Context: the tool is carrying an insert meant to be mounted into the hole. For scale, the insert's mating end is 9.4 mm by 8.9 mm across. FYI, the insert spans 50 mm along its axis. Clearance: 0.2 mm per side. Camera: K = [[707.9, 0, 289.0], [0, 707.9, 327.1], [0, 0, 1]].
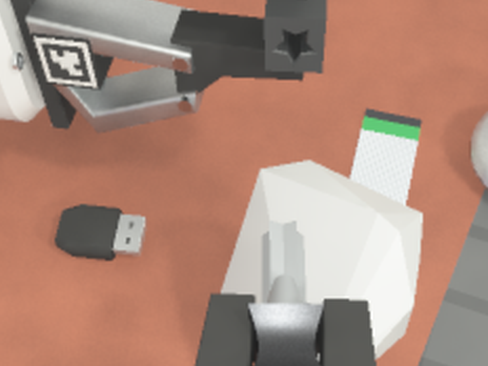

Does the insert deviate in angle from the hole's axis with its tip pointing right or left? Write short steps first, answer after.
Tip at [282, 231]
30 mm back along its center line: [285, 353]
If it were straight, that would be at [276, 349]
The difference has a component of 9.6 px right
At about 5.07 px/mm, that's 9.6 / 5.07 = 1.9 mm
Its back end leans asin(1.9 / 30) = 4° that way, so its tip points left
Answer: left
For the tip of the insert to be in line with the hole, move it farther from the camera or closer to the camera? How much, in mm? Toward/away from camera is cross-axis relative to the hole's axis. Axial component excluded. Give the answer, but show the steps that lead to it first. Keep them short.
Tip at [282, 231], hole at [294, 46]
Gap along the axis ≈ 59.2 mm
Pushed straight in, it lands at [292, 56]
Its miss has a component of 10.7 px farther from the camera
Scale that way ≈ 3.29 px/mm
Offset = 10.7 / 3.29 = 3.3 mm
Answer: 3.3 mm closer
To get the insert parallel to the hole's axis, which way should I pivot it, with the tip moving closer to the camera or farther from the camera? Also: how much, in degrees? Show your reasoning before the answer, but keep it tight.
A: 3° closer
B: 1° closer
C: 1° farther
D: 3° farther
If it were straight, the insert would be seen about 50° from end-on
It's seen about 53° from end-on
Its back end leans 53 - 50 = 3° farther from the camera, so its tip points closer to the camera
Answer: D
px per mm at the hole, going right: 3.9
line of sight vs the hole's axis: 36°
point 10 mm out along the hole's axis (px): [293, 71]
